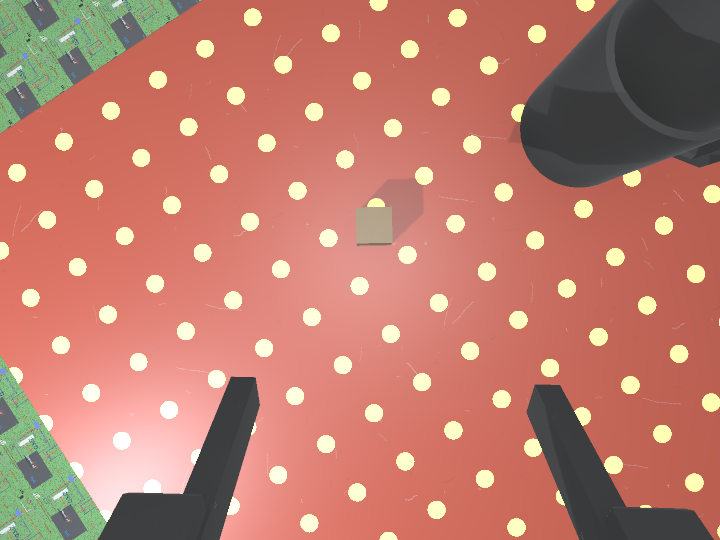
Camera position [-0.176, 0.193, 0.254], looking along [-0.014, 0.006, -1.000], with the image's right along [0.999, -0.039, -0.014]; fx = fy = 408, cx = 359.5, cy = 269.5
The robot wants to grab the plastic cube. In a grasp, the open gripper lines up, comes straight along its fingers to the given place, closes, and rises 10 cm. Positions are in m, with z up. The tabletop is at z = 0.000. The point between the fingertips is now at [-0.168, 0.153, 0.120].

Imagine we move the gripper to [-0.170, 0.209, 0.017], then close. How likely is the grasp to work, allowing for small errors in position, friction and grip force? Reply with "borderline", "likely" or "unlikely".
borderline

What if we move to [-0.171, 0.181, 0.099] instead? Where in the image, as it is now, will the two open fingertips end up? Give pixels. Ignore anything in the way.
[262, 302] and [497, 307]

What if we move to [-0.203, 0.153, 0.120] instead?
[154, 392] and [423, 399]

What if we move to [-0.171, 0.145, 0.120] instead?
[249, 415] and [519, 423]

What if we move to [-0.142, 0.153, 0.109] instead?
[339, 378] and [592, 384]
